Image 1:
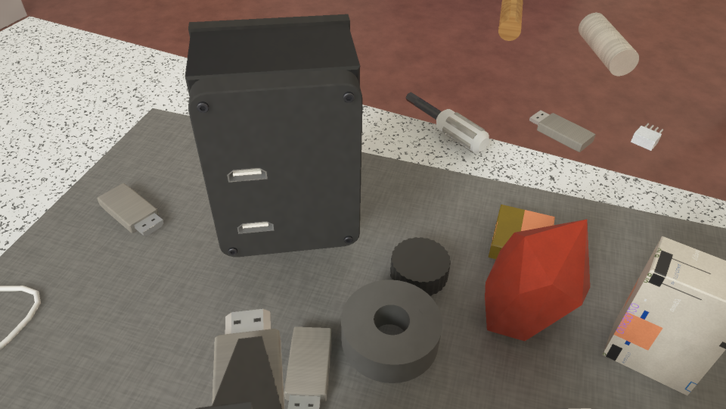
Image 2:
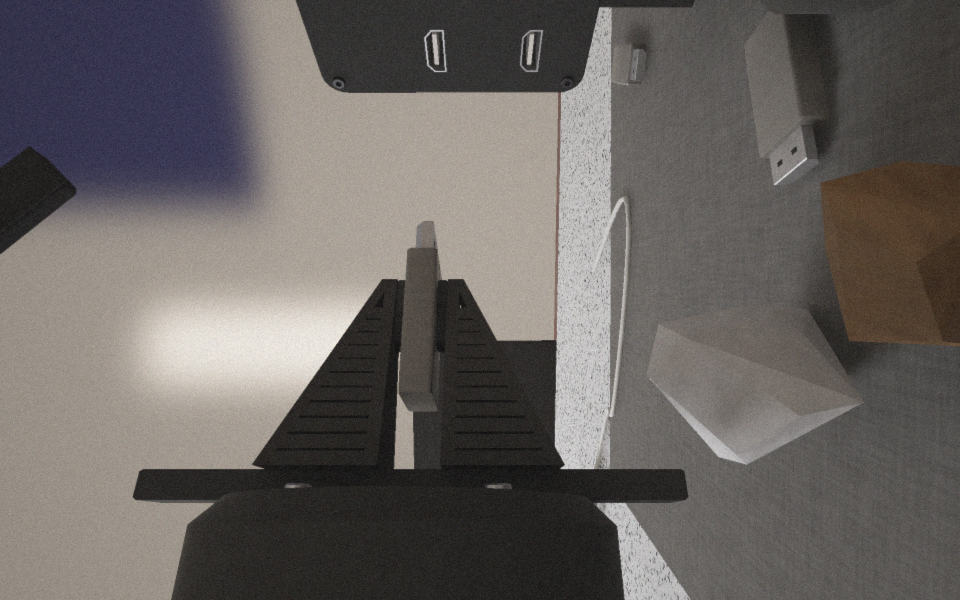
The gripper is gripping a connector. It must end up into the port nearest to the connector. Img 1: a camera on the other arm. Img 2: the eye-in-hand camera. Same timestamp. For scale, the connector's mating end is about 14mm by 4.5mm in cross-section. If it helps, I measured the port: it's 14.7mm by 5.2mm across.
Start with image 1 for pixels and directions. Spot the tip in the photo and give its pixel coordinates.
[248, 314]

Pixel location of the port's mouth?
[247, 174]

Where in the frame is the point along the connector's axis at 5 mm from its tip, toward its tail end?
[248, 327]

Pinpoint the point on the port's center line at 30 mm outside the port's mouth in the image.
[247, 227]

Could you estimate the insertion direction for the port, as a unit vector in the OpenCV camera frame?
[-0.15, -0.68, 0.71]

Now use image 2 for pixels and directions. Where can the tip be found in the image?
[427, 235]

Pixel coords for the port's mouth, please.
[435, 51]

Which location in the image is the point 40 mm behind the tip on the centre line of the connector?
[420, 382]

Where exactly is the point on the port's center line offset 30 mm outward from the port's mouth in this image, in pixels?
[432, 123]

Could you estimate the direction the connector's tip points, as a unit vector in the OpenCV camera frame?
[0.00, -0.91, 0.42]

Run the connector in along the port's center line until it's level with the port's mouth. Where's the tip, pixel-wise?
[435, 52]

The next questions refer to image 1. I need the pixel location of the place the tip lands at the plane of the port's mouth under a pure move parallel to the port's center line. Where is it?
[246, 175]

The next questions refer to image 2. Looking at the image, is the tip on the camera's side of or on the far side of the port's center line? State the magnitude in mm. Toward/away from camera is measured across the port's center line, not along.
far side, 0.2 mm
